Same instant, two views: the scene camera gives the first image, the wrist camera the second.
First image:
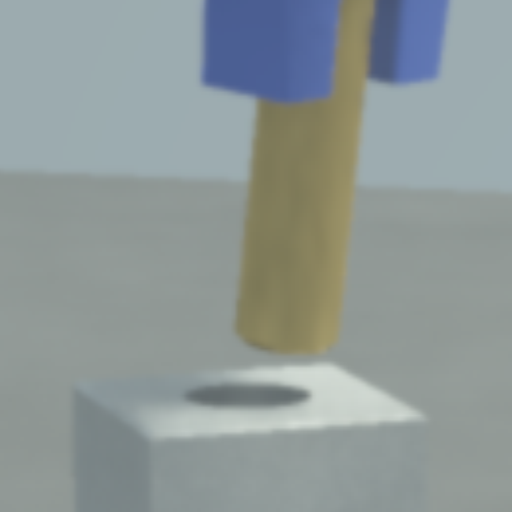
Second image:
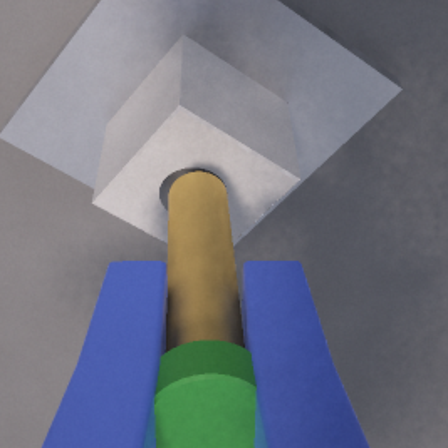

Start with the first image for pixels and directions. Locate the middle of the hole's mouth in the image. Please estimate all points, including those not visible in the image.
[247, 395]

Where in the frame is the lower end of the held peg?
[285, 341]

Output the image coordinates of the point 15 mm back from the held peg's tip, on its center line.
[298, 220]

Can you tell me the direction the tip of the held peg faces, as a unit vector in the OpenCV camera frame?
[-0.15, 0.94, 0.29]

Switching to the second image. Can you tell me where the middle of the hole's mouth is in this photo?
[192, 194]

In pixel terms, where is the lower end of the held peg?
[197, 194]

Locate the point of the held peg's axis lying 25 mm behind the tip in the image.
[201, 269]

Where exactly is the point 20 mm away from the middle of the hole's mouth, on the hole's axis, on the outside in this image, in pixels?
[191, 260]

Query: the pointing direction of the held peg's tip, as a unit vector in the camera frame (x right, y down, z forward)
[-0.04, -0.40, 0.91]

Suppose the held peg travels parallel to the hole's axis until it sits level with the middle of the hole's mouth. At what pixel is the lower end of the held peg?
[198, 171]

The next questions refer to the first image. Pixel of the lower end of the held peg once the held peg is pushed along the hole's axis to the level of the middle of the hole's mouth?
[286, 403]

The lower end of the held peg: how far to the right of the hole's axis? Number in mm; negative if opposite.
5

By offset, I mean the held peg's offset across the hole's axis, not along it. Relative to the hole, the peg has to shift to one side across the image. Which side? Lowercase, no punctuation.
left

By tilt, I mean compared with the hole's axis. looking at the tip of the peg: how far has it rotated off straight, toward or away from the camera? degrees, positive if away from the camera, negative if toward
+7°

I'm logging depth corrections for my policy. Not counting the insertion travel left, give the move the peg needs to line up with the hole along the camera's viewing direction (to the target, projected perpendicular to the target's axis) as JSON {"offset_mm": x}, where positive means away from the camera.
{"offset_mm": 5}

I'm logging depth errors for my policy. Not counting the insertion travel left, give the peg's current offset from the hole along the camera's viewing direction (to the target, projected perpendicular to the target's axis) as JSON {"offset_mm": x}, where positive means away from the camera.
{"offset_mm": -5}
